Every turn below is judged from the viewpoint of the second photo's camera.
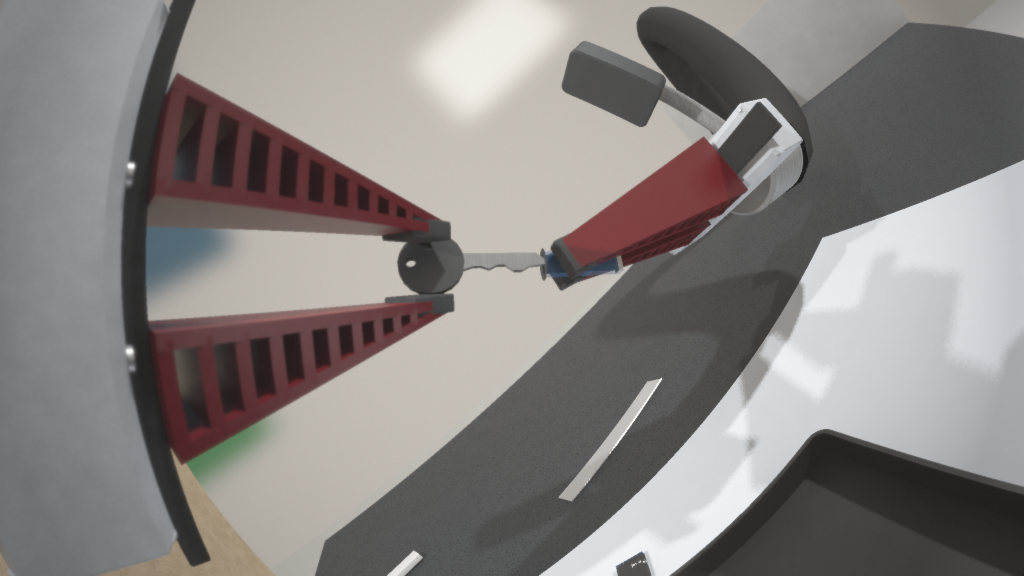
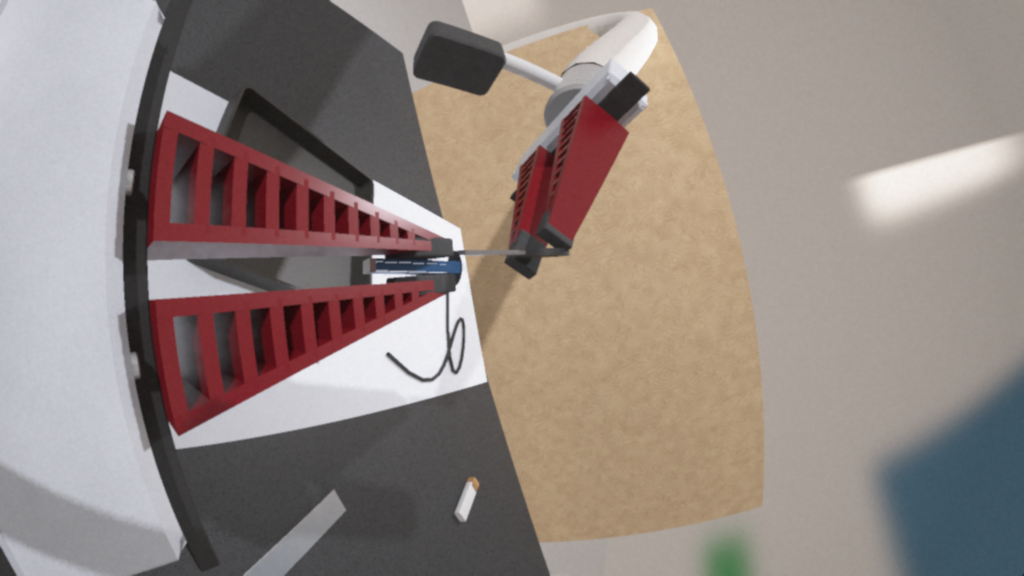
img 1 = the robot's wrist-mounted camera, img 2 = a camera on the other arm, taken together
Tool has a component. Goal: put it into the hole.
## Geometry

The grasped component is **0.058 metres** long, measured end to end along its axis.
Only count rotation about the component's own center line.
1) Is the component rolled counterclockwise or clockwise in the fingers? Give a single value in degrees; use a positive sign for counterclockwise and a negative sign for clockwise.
-24
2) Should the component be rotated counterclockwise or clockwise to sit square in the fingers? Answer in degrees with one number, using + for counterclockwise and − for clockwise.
24
